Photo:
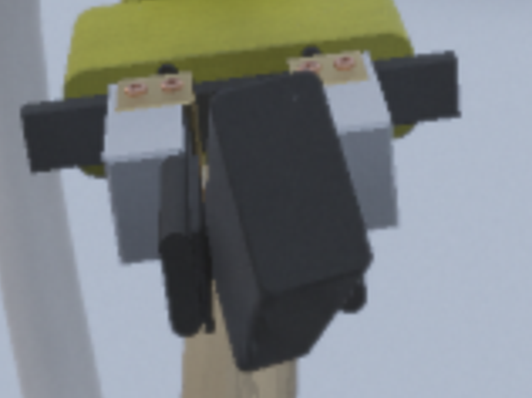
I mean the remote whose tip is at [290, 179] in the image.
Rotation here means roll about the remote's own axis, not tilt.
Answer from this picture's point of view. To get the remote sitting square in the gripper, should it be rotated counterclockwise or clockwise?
clockwise

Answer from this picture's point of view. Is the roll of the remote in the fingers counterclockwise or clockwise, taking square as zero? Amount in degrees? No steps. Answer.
counterclockwise, 8°

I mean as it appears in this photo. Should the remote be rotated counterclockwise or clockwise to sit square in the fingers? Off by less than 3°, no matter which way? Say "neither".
clockwise

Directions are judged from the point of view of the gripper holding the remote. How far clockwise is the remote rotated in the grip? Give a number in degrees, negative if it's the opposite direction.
8
